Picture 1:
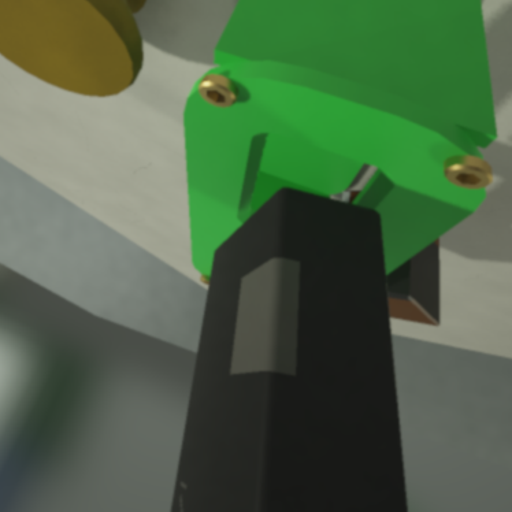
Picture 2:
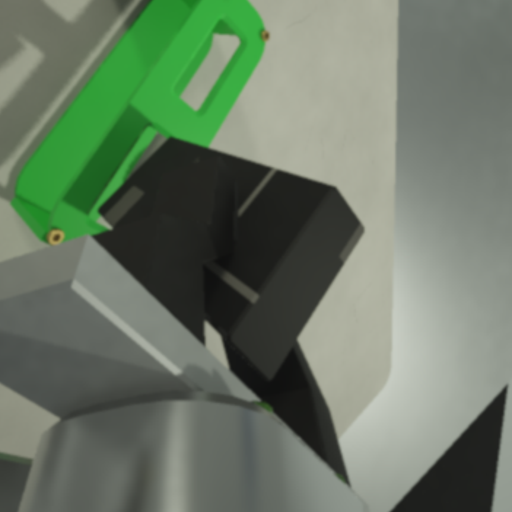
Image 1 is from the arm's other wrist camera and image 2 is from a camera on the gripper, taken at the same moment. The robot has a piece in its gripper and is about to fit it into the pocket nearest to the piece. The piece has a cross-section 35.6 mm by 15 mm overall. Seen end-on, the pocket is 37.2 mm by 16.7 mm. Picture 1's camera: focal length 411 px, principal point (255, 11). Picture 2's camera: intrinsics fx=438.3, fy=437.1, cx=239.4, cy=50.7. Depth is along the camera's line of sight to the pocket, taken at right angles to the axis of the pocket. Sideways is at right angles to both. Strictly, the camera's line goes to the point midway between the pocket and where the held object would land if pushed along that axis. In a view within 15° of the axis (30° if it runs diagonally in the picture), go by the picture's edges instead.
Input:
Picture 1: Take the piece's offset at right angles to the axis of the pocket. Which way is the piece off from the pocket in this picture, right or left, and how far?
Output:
Left, 1.5 mm

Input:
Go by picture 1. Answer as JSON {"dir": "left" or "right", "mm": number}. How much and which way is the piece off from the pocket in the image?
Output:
{"dir": "left", "mm": 1.5}

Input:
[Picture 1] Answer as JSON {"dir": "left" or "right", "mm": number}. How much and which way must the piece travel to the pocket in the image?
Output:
{"dir": "right", "mm": 1.5}

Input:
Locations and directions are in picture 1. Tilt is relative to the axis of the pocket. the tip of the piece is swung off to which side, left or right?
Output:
left
